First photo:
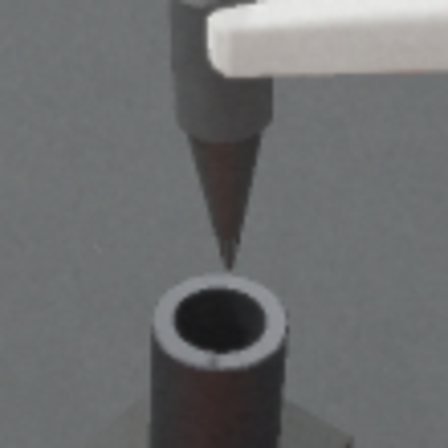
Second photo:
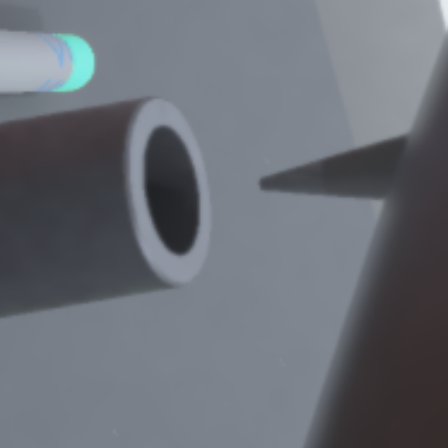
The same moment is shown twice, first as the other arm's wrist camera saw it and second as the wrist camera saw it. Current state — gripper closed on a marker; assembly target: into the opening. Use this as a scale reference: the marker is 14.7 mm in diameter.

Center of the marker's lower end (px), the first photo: x=229, y=267
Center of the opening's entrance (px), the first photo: x=220, y=320
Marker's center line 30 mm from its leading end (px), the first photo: x=223, y=112
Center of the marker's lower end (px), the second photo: x=261, y=184
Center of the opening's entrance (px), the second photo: x=173, y=190
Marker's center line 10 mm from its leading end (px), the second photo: x=349, y=174
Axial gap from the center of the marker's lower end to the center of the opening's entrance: 11 mm
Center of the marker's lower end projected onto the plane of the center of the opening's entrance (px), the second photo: x=170, y=200
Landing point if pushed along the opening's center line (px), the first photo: x=226, y=315

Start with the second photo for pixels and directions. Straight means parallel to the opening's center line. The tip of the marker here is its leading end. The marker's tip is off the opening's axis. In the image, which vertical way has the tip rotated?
Up

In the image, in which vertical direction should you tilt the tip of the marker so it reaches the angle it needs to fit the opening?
Down

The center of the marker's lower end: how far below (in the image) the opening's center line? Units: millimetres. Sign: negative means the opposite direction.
1

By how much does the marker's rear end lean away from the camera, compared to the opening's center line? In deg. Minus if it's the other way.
4
